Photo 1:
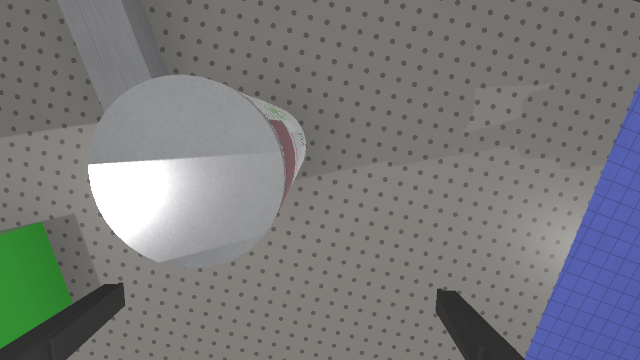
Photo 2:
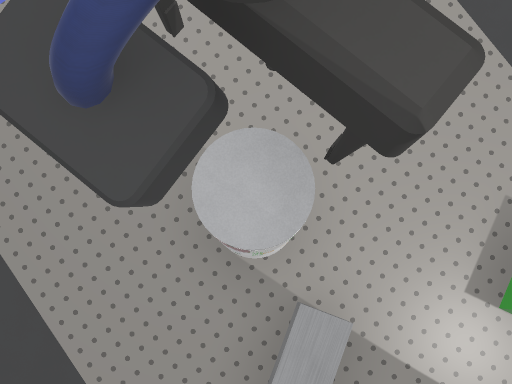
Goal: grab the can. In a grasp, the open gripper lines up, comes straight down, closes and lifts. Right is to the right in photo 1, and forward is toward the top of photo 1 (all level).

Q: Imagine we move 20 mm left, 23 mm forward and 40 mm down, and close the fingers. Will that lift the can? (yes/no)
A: yes

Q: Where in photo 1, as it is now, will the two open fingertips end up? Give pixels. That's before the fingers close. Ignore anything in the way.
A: (127, 182) and (348, 186)

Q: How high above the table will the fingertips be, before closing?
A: 100 mm

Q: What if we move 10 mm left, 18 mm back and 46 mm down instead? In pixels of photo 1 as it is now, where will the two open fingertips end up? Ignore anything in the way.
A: (170, 278) and (371, 281)

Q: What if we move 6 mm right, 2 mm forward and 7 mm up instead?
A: (129, 299) and (470, 306)

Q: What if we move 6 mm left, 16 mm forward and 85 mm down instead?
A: (207, 180) and (369, 183)
